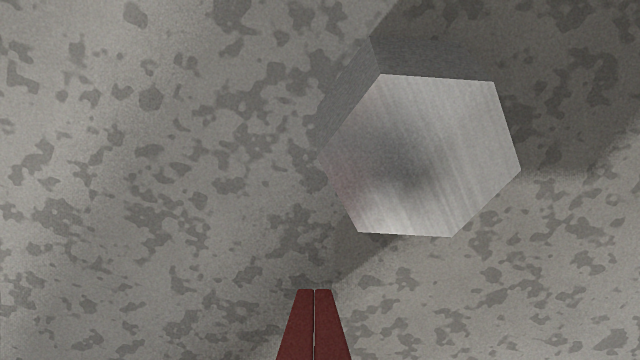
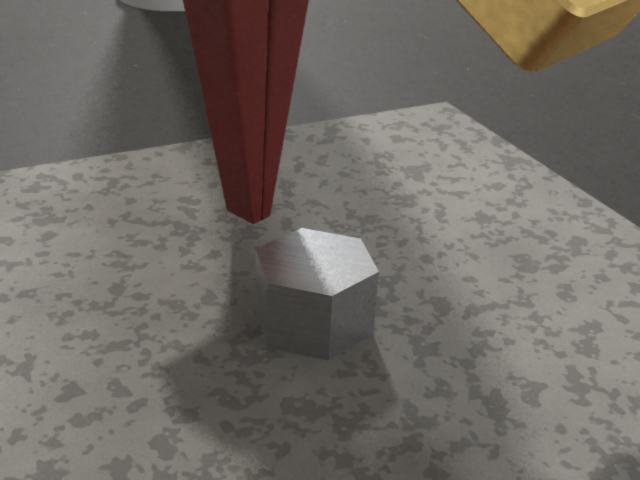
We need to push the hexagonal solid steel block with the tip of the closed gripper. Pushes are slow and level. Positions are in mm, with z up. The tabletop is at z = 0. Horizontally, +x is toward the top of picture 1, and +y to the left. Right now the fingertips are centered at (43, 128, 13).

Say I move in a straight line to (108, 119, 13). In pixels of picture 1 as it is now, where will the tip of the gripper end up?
(345, 119)

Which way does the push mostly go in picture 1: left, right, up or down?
up

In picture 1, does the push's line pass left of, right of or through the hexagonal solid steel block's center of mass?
Left of it

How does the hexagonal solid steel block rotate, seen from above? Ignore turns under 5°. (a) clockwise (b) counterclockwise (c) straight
a
